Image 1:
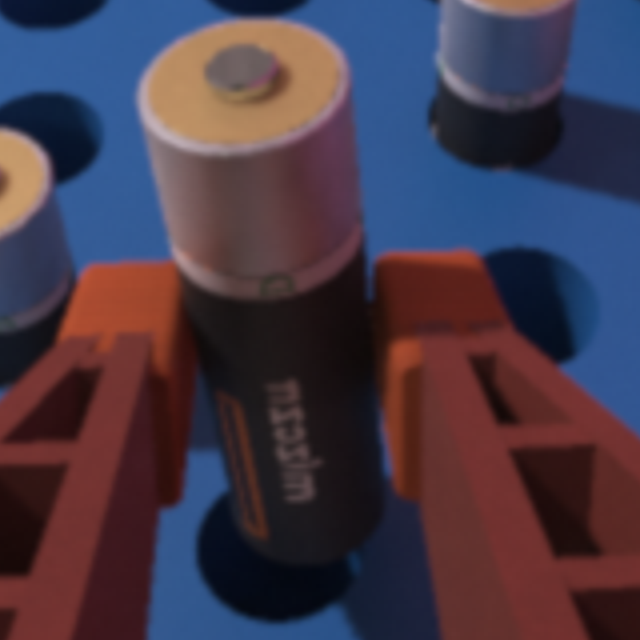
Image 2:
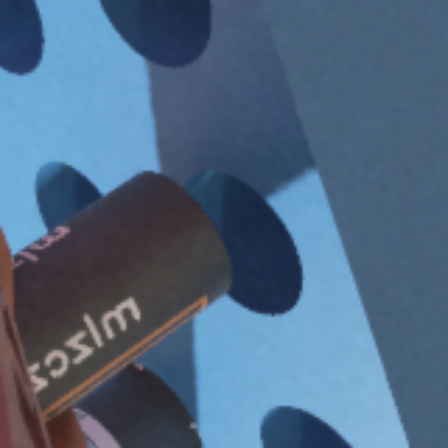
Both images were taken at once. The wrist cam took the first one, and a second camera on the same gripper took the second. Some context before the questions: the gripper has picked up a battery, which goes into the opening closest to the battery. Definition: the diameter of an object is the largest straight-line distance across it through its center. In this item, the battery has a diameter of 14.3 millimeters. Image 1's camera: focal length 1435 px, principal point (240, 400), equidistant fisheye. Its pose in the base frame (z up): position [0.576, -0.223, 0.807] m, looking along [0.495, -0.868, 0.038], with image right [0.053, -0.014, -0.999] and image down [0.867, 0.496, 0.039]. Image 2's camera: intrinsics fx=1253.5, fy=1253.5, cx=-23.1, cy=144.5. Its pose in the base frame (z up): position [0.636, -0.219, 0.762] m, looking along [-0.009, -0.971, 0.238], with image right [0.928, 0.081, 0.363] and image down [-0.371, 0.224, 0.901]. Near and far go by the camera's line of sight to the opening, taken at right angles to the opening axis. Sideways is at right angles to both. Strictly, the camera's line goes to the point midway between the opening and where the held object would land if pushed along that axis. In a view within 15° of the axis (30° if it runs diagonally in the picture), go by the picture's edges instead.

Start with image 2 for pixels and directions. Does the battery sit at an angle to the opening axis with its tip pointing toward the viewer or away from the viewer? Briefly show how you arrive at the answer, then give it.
If it were straight, the battery would be seen about 57° from end-on
It's seen about 65° from end-on
Its rear end leans 65 - 57 = 8° away from the viewer, so its tip points toward the viewer
Final answer: Toward
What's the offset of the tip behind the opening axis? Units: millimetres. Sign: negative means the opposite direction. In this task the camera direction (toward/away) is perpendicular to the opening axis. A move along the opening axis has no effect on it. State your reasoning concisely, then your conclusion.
Image 2: tip at (182, 232), opening at (238, 243)
Image 1: tip at (310, 501), opening at (278, 546)
Let g be the gap along the axis, d the offset away from image 2's camera, and s the offset downward in image 2
s ≈ -3.9 mm
In image 2 it looks 3.7 mm out along the axis: 0.83 g + 0.57 d + 0.01 s = 3.7
In image 1 it looks 3.9 mm out along the axis: 0.44 g + 0.82 d - 0.37 s = 3.9
Solving: g = 3.9 mm, d = 0.9 mm
Final answer: 0.9
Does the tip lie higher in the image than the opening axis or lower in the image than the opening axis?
Higher
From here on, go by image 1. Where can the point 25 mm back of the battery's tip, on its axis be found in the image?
(282, 324)
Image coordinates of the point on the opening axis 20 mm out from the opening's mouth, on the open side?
(271, 438)
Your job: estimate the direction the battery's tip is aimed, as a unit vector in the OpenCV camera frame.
[0.13, 0.62, 0.78]
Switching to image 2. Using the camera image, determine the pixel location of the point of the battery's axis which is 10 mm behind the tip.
(103, 286)
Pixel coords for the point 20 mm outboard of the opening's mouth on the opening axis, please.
(86, 348)
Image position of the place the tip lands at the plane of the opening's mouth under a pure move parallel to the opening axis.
(210, 213)
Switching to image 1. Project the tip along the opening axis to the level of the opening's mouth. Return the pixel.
(310, 520)
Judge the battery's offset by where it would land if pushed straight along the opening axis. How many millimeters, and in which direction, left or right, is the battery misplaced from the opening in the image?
3.1 mm, right
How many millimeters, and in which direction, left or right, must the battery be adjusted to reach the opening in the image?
3.1 mm, left
